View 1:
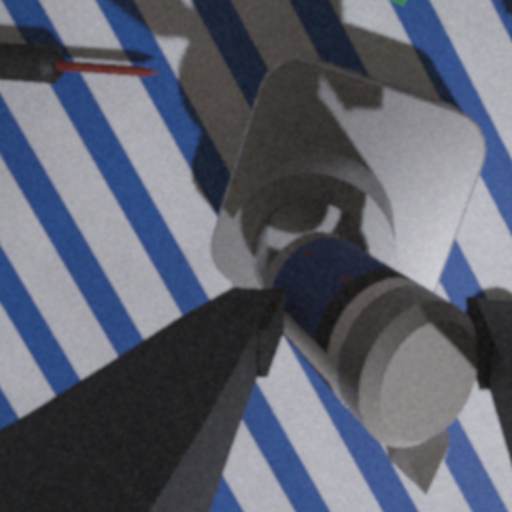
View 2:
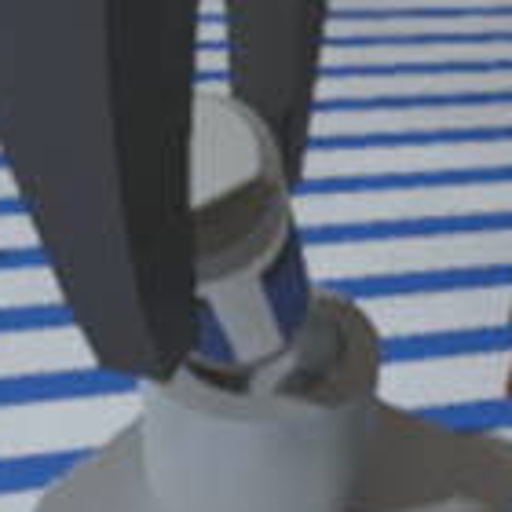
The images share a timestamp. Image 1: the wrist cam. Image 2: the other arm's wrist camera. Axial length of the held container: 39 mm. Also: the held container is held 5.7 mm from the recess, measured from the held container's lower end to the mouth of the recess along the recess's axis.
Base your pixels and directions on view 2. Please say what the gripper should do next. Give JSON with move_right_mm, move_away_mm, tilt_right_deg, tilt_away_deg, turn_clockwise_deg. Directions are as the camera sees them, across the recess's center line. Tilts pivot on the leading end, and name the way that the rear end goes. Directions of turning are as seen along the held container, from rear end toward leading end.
{"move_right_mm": 2.6, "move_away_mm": -0.4, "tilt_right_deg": 9, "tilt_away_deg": 32, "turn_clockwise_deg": 0}
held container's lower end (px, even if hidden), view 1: (308, 280)
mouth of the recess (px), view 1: (310, 257)
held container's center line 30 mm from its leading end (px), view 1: (393, 350)
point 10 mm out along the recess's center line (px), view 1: (303, 276)
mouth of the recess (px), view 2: (260, 342)
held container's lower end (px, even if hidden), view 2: (242, 308)
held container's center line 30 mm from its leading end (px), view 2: (198, 205)
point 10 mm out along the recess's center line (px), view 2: (261, 284)
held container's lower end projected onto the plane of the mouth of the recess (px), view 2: (243, 340)
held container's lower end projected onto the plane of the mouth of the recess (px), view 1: (312, 269)
